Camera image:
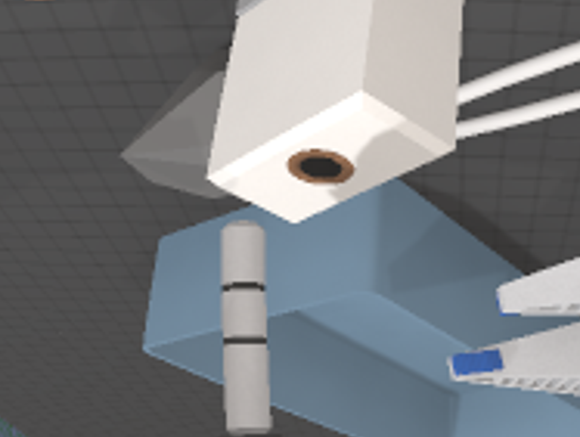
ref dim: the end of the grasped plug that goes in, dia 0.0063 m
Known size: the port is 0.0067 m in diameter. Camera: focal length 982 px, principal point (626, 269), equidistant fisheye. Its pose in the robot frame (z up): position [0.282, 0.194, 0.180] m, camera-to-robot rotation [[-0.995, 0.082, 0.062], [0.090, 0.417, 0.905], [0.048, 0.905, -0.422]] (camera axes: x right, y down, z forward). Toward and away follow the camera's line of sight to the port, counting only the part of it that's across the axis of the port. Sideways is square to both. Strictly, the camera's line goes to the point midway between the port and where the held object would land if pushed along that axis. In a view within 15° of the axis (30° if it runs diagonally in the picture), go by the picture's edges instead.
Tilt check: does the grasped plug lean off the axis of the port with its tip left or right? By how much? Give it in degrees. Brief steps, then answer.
Tip at (242, 224)
20 mm back along its center line: (245, 364)
If it were straight, that would be at (226, 356)
The difference has a component of 18.9 px right
At about 7.13 px/mm, that's 18.9 / 7.13 = 2.7 mm
Its tail end leans asin(2.7 / 20) = 8° that way, so its tip points left
So: left, 8°
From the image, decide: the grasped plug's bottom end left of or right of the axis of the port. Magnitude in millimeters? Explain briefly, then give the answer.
Tip at (242, 224), port at (320, 167)
Gap along the axis ≈ 12.7 mm
Pushed straight in, it lands at (254, 148)
Its miss has a component of 68.5 px left
Scale that way ≈ 6.5 px/mm
Offset = 68.5 / 6.5 = 10.5 mm
So: left, 10.5 mm
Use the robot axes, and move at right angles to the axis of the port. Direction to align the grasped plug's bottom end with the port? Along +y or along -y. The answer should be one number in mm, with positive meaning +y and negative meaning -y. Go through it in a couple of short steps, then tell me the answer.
Move right ≈ 10.5 mm, along [-0.89, 0.45, 0.00]
Move farther from the camera ≈ 3.0 mm, along [0.45, 0.89, 0.00]
y: 10.5 × 0.45 + 3.0 × 0.89 = 7.4 mm
So: +7.4
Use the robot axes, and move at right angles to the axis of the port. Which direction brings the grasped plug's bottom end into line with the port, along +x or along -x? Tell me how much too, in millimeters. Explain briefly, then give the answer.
Move right ≈ 10.5 mm, along [-0.89, 0.45, 0.00]
Move farther from the camera ≈ 3.0 mm, along [0.45, 0.89, 0.00]
x: 10.5 × -0.89 + 3.0 × 0.45 = -8.0 mm
So: -x, 8.0 mm
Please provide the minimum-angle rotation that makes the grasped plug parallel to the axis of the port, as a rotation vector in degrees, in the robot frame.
[15, 1, 0]
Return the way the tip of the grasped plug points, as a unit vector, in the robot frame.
[0.02, -0.25, -0.97]
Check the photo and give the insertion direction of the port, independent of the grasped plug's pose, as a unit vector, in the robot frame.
[0.00, 0.00, -1.00]
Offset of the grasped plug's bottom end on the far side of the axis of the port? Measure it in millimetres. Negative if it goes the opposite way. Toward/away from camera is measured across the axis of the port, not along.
-3.0
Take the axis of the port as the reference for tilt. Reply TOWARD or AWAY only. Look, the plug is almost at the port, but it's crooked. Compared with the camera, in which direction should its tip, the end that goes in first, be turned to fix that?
AWAY
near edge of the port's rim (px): (322, 156)
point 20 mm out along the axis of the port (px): (308, 287)
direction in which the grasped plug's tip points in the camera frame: [-0.09, -0.98, 0.18]
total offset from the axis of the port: 10.9 mm
